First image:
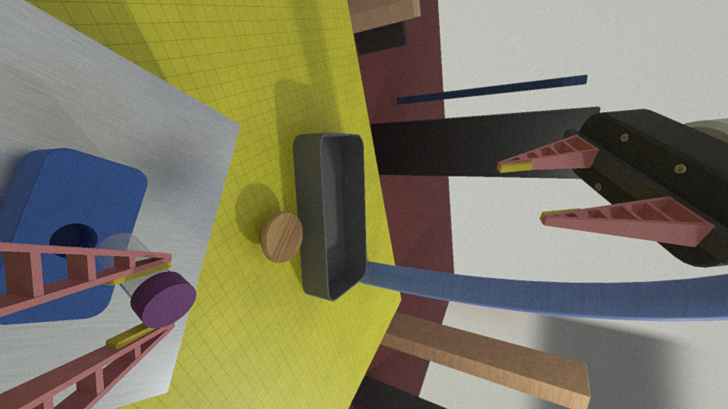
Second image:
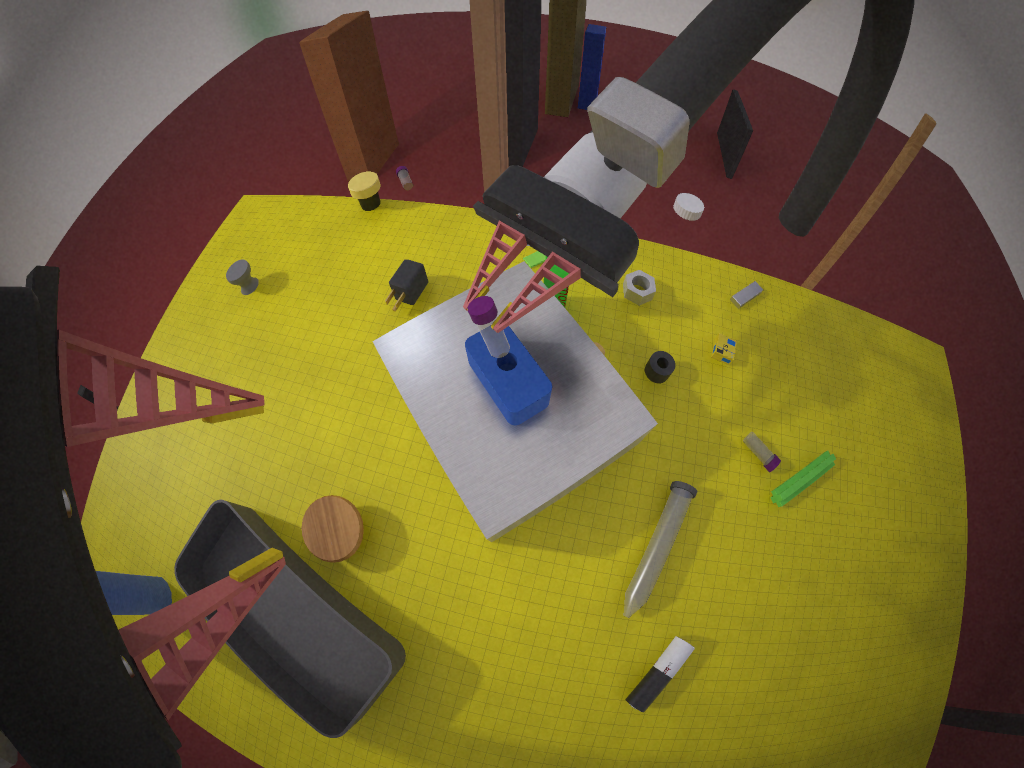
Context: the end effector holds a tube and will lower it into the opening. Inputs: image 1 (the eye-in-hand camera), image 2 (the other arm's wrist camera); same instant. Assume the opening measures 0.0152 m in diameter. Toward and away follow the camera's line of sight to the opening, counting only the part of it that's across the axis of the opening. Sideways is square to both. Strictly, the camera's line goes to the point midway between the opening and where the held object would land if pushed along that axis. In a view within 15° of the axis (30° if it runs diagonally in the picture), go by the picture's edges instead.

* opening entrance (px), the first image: x=74, y=241
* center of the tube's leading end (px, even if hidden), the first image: x=117, y=247
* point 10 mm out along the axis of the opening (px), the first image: x=84, y=244
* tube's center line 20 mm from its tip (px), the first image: x=140, y=272
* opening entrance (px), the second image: x=507, y=361
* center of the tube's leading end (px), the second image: x=500, y=350
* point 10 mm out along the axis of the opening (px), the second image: x=506, y=355
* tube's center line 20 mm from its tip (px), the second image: x=491, y=330
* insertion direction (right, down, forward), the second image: [0.02, 0.42, 0.91]
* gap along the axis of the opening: 24.7 mm
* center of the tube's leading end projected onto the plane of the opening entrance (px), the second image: x=501, y=366
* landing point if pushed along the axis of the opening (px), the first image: x=92, y=239
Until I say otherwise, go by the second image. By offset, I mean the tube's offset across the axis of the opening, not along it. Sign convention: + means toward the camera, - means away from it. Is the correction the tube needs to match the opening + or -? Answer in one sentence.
The correction is -.
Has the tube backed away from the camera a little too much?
No
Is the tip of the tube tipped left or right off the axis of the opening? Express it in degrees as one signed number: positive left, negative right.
-14
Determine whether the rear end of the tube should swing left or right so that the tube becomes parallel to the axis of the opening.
right
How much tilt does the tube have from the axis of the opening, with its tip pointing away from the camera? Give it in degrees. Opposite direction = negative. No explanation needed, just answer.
-15
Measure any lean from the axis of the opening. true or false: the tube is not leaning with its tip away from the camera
true
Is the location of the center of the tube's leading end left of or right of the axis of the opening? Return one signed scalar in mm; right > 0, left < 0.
-4.2
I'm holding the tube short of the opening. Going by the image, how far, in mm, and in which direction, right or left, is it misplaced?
4.2 mm, left
